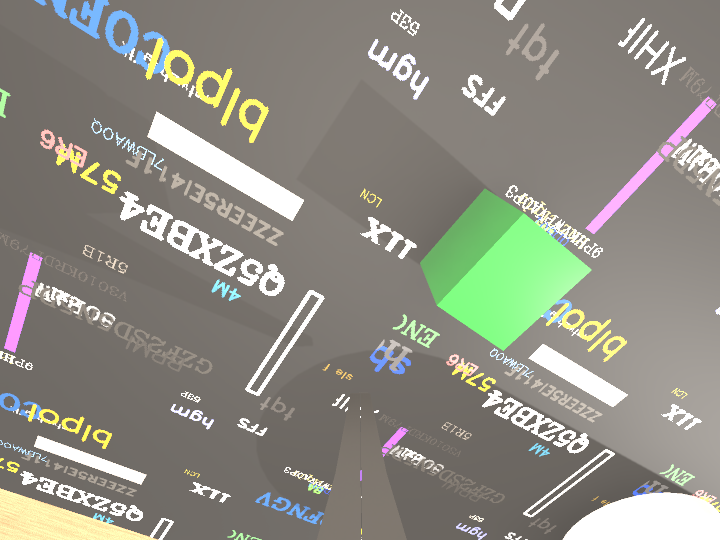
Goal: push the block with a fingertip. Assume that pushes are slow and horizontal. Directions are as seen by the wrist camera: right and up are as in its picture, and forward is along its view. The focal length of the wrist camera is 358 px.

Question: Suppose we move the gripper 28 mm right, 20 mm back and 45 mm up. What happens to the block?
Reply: It slides, and turns clockwise by about 15° (seen from above).

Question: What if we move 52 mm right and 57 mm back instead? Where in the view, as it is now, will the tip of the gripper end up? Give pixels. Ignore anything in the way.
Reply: (599, 488)
